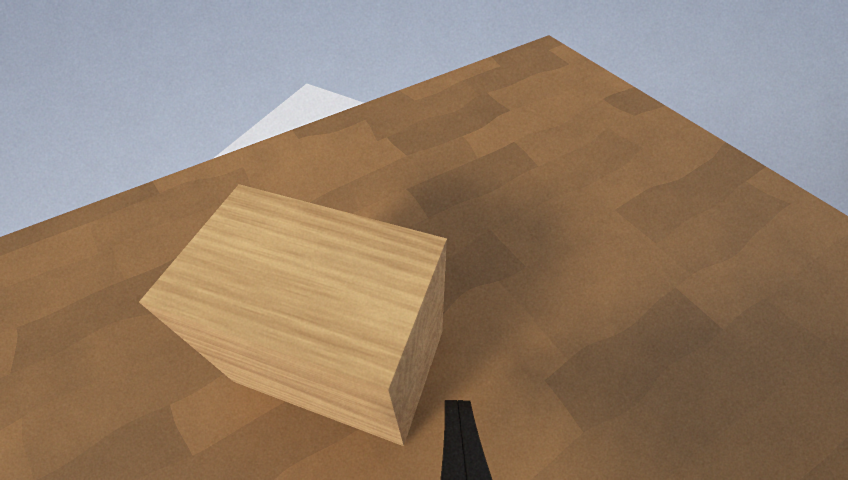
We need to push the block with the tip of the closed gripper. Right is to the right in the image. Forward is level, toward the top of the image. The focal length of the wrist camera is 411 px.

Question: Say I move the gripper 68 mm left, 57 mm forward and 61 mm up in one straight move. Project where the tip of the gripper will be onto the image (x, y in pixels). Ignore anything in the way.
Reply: [271, 197]

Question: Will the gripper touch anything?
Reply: Yes.

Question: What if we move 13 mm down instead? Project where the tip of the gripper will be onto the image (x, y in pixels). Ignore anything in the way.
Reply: [455, 415]

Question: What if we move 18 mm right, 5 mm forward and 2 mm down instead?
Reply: [499, 396]
